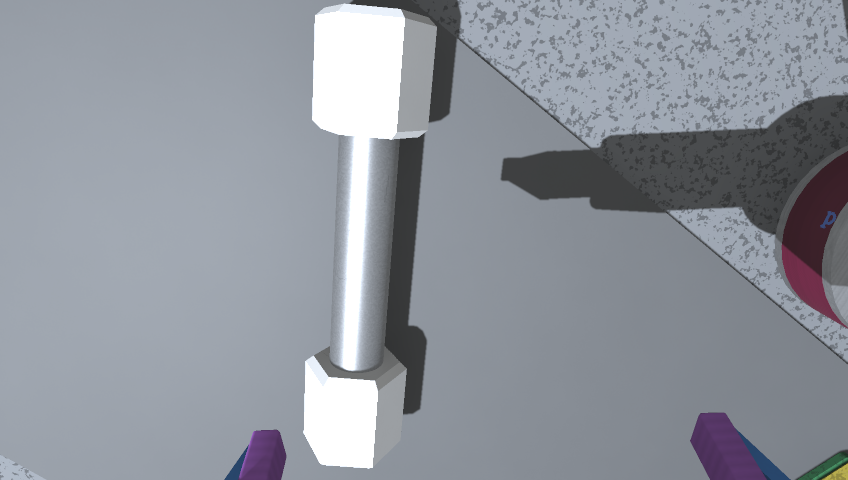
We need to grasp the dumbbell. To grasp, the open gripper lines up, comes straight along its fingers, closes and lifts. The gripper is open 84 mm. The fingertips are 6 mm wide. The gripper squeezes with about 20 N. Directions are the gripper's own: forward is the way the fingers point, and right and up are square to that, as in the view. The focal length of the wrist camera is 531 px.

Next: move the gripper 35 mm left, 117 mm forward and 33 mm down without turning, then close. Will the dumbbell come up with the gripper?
Yes.

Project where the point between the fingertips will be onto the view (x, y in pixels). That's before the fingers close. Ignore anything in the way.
(372, 259)
